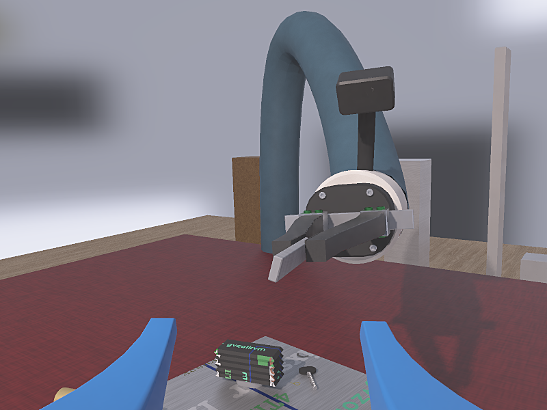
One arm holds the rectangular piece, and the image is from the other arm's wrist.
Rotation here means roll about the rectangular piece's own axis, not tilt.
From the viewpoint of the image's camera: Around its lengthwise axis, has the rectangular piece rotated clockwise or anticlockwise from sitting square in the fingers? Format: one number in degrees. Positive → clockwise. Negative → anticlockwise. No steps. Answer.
19.5
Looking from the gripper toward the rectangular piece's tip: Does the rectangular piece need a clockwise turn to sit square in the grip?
Yes
